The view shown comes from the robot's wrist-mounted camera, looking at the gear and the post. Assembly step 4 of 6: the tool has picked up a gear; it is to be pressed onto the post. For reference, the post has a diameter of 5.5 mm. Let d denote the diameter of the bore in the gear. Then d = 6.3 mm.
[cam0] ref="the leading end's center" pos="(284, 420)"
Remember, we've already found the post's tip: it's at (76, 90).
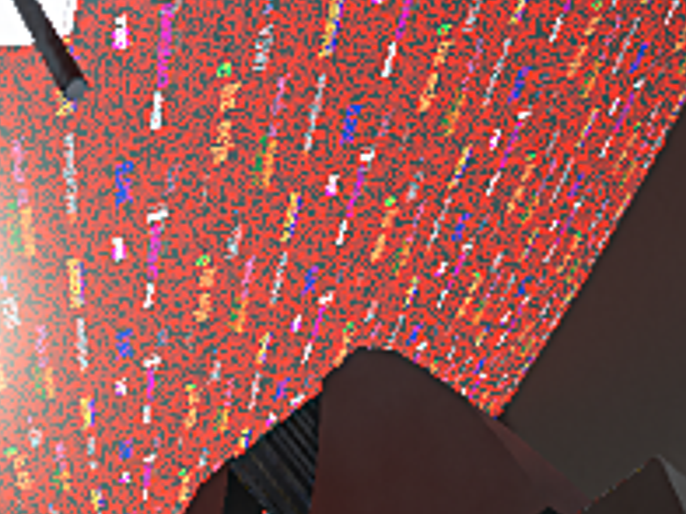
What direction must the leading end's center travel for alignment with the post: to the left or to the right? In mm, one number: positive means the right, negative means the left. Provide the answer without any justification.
-1.1

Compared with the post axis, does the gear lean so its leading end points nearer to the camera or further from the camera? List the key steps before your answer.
If it were straight, the gear would be seen about 68° from end-on
It's seen about 88° from end-on
Its rear end leans 88 - 68 = 20° further from the camera, so its leading end points nearer to the camera
Final answer: nearer
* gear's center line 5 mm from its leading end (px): (307, 449)
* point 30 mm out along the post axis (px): (134, 190)
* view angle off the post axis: 40°
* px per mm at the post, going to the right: 5.2
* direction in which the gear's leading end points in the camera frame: [-0.62, -0.76, 0.20]
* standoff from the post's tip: 78.4 mm
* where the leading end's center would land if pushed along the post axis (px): (84, 93)
